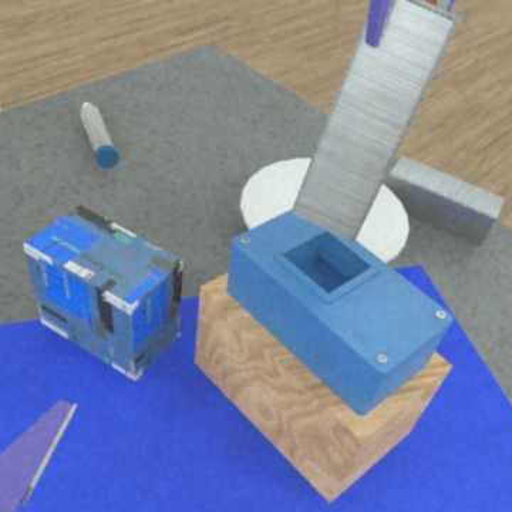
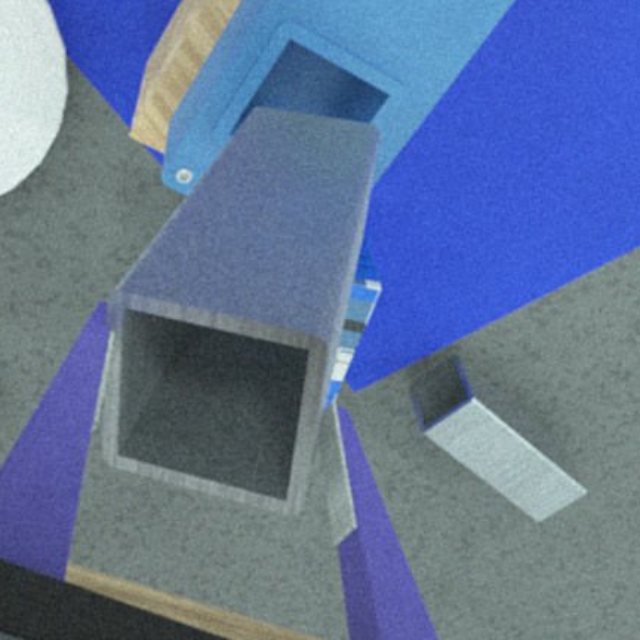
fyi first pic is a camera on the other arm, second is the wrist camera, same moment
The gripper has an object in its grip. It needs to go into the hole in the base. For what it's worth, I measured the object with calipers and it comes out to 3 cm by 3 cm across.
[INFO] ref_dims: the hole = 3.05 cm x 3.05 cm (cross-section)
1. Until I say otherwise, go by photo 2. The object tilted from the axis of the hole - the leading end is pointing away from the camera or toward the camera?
away
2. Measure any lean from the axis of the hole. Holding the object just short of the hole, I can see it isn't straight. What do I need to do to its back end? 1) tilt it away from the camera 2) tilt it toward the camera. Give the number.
1
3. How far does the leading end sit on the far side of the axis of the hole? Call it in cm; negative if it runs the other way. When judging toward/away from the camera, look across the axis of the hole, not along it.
0.41
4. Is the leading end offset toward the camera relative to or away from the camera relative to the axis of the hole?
away
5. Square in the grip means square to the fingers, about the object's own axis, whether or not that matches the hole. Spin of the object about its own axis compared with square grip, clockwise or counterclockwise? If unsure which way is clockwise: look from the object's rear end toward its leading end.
counterclockwise
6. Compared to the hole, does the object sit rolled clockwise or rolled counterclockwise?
counterclockwise
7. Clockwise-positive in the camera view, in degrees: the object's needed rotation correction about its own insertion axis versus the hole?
26°
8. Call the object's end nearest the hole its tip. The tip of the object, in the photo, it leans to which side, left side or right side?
right
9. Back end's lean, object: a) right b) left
b
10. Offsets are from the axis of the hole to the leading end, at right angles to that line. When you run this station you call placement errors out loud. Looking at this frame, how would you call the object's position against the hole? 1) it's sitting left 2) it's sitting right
1
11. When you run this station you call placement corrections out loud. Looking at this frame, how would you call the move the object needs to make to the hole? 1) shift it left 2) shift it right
2
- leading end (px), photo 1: (329, 215)
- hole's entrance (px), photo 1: (327, 260)
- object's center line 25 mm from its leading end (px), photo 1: (352, 163)
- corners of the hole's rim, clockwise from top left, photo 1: (281, 254), (326, 230), (372, 266), (328, 293)
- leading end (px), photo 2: (307, 174)
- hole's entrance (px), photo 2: (308, 114)
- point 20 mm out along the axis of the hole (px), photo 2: (316, 149)
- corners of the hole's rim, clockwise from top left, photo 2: (290, 38), (390, 95), (325, 184), (228, 134)
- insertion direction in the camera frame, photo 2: [0.00, -0.46, 0.89]
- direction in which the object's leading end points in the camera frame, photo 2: [0.26, -0.34, 0.91]
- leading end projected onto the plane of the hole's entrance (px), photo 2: (299, 131)
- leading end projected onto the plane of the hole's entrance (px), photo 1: (318, 254)
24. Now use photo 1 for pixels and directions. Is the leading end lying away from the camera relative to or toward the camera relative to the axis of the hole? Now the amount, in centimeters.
away, 0.25 cm
